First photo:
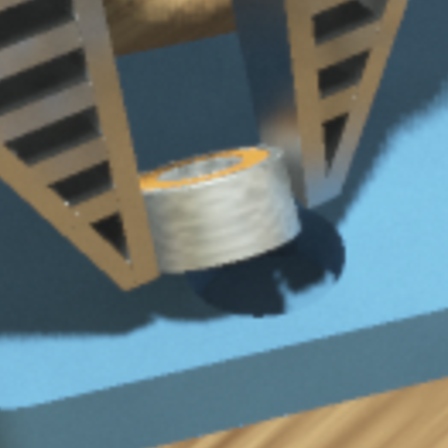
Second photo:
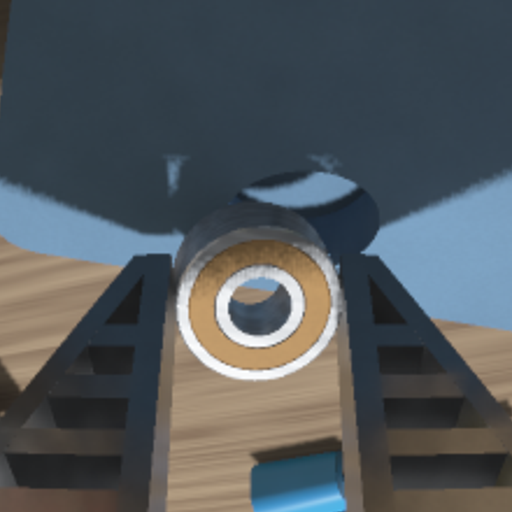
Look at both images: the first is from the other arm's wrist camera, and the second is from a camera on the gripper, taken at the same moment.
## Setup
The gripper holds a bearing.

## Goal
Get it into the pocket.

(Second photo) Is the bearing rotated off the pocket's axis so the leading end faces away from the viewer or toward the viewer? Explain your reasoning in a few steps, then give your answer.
If it were straight, the bearing would be seen about 54° from end-on
It's seen about 23° from end-on
Its tail end leans 54 - 23 = 31° toward the viewer, so its leading end points away from the viewer
Answer: away
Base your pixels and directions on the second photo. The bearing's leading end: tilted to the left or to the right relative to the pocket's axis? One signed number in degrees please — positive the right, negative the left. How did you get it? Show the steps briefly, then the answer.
Leading end at (251, 276)
10 mm back along its center line: (260, 306)
If it were straight, that would be at (251, 338)
The difference has a component of 10.1 px to the right
At about 7.83 px/mm, that's 10.1 / 7.83 = 1.3 mm
Its tail end leans asin(1.3 / 10) = 7° that way, so its leading end points to the left
Answer: -7
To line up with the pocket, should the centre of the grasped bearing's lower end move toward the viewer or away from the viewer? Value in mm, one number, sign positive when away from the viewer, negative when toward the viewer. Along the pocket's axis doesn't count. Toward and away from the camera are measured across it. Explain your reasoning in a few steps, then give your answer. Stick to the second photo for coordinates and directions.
The second photo: leading end at (251, 276), pocket at (301, 224)
The first photo: leading end at (219, 246), pocket at (264, 258)
Let g be the gap along the axis, d the offset away from the second photo's camera, and s the offset to the right in the second photo
s ≈ -7.0 mm
In the second photo it looks 6.7 mm out along the axis: 0.77 g + 0.64 d + 0.02 s = 6.7
In the first photo it looks 2.2 mm out along the axis: 0.72 g - 0.62 d + 0.3 s = 2.2
Solving: g = 7.5 mm, d = 1.7 mm
Answer: -1.7
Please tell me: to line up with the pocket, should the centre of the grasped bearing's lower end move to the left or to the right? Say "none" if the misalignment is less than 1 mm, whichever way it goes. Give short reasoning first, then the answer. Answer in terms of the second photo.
Leading end at (251, 276), pocket at (301, 224)
Gap along the axis ≈ 7.5 mm
Pushed straight in, it lands at (251, 233)
Its miss has a component of 50.5 px to the left
Scale that way ≈ 7.16 px/mm
Offset = 50.5 / 7.16 = 7.1 mm
Answer: right
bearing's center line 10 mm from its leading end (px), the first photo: (200, 170)
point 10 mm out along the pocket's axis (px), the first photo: (257, 202)
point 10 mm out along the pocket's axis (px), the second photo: (304, 282)
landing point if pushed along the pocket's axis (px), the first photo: (226, 287)
